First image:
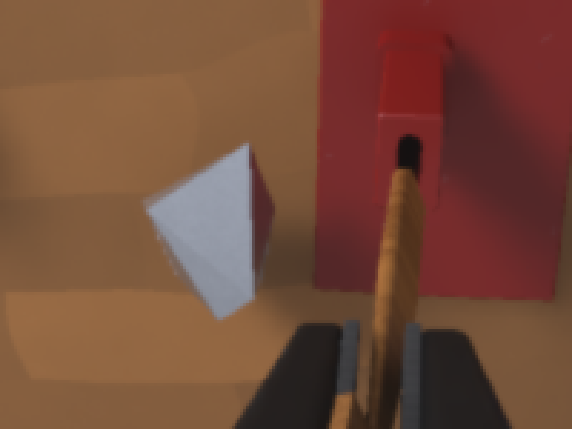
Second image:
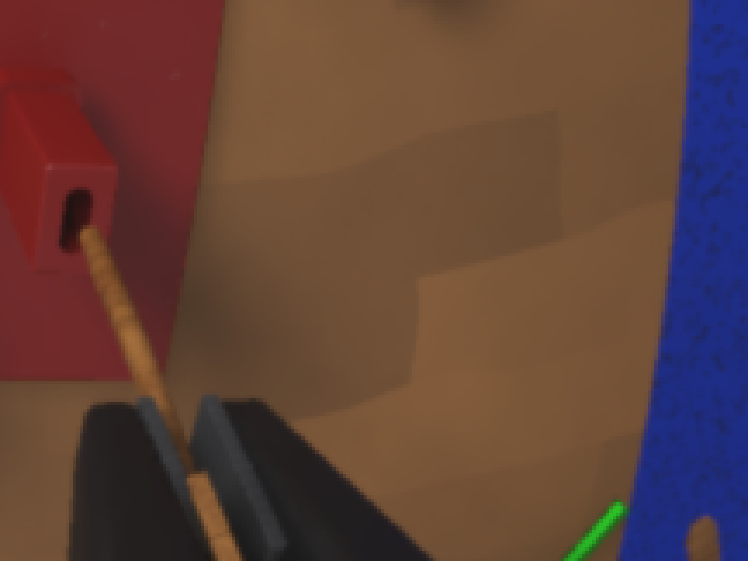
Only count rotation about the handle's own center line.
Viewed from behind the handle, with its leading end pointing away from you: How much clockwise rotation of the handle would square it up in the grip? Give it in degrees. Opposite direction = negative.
24.7
